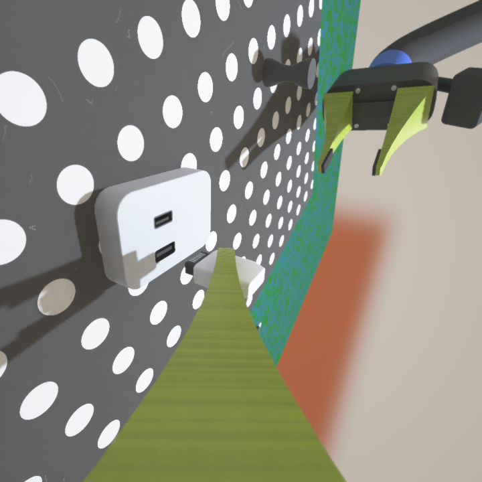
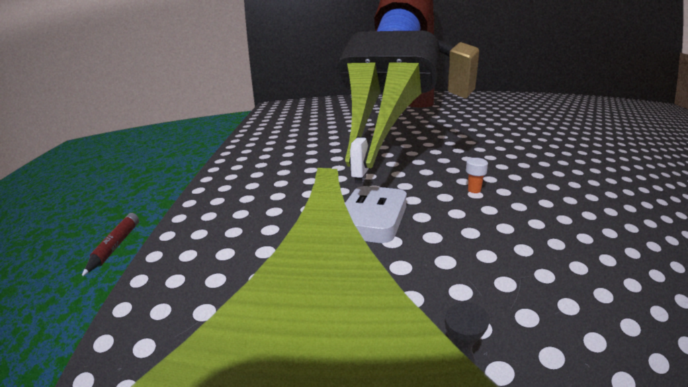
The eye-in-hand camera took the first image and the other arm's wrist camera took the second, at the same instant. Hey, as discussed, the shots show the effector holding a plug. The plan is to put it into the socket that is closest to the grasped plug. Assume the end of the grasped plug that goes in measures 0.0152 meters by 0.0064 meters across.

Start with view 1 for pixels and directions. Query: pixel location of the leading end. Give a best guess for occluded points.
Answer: x=193, y=261
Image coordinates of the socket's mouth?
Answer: x=165, y=251
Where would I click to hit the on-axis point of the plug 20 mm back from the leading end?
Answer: x=227, y=273
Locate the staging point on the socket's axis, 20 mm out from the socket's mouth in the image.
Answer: x=196, y=262
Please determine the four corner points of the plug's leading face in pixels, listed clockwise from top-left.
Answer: x=184, y=262, x=202, y=250, x=202, y=261, x=184, y=273
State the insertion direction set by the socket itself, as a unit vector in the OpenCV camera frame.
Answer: [-0.88, -0.25, 0.40]
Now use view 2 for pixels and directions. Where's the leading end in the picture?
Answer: x=360, y=180
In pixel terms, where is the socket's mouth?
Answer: x=361, y=199
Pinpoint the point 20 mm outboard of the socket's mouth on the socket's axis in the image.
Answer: x=360, y=178
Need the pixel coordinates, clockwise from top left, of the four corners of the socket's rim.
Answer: x=360, y=194, x=367, y=195, x=362, y=203, x=355, y=202
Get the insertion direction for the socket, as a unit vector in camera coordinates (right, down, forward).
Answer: [0.06, 0.90, 0.42]
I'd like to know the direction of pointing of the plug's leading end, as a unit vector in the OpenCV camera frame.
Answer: [0.05, 0.91, 0.42]
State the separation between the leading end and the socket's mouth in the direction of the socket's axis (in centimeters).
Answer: 1.8
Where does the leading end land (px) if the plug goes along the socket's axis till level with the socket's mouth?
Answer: x=361, y=199
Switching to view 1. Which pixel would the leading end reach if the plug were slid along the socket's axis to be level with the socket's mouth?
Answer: x=165, y=252
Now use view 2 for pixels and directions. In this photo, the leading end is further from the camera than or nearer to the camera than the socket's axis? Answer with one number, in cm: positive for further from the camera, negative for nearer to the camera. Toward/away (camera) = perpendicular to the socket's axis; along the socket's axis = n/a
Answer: 0.0
